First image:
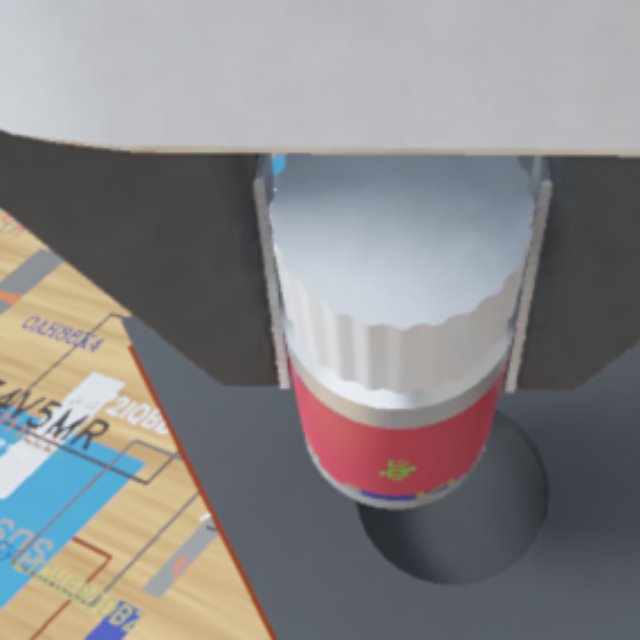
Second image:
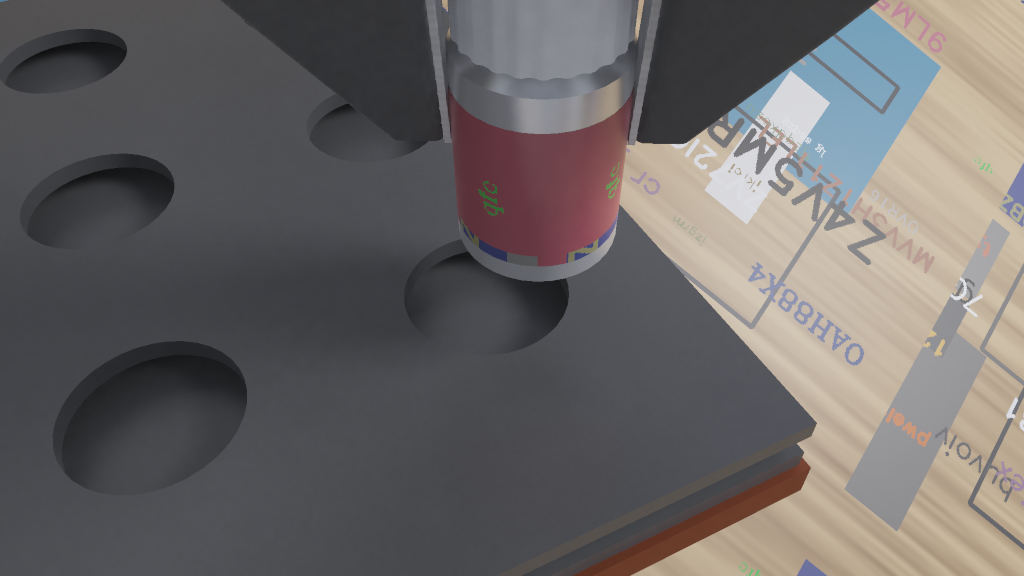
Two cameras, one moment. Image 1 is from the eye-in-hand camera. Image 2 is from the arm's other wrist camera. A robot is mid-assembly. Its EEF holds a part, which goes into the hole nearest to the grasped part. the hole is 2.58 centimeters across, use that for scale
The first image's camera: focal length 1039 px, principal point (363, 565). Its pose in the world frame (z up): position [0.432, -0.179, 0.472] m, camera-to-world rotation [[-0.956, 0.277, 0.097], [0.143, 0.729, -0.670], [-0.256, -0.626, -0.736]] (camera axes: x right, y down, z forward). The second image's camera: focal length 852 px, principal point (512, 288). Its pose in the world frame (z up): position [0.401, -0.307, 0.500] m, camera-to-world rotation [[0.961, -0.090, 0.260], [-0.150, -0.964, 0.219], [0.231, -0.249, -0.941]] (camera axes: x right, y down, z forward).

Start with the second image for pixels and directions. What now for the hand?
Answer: Tilt the part's rear end 3.2 degrees further from the camera, pivoting on its leading end. Shift the part 7.6 mm to the left and 3.6 mm further from the camera. Then slide it straight in.
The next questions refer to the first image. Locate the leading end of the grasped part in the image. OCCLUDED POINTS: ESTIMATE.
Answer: (396, 426)
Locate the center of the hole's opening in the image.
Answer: (452, 490)
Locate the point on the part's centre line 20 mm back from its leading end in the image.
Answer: (398, 351)
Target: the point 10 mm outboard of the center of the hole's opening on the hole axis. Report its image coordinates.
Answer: (457, 468)
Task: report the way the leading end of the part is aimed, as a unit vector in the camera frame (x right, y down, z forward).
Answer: [0.02, 0.25, 0.97]
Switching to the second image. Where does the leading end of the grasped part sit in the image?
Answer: (537, 232)
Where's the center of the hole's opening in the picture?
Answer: (486, 291)
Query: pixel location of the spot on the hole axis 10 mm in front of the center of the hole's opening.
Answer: (484, 244)
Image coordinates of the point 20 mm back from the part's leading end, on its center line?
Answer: (539, 118)
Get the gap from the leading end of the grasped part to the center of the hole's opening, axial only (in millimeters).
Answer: 15.7
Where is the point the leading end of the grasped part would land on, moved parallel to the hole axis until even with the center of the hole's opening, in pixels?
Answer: (535, 308)
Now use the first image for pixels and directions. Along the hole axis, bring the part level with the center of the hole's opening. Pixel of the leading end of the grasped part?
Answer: (394, 465)
